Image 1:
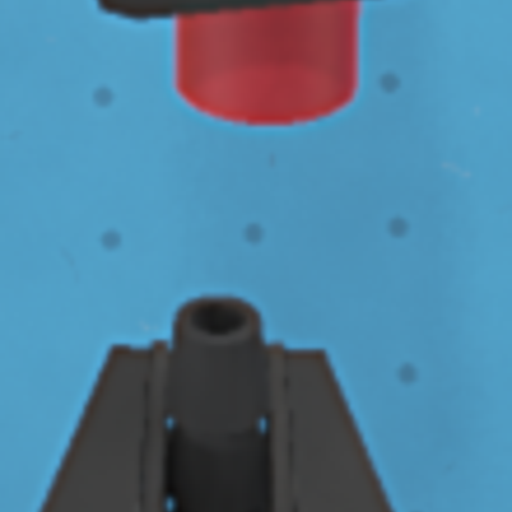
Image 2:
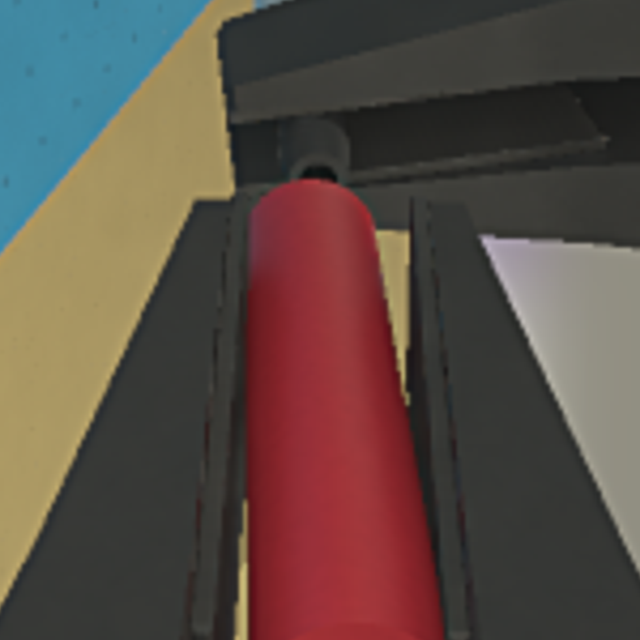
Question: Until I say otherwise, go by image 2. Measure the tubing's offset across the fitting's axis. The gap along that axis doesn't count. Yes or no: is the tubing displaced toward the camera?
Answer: Yes
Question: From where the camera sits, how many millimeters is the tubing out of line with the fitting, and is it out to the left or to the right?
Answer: 1.2 mm, to the left
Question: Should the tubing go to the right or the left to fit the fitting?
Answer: It should go to the right.
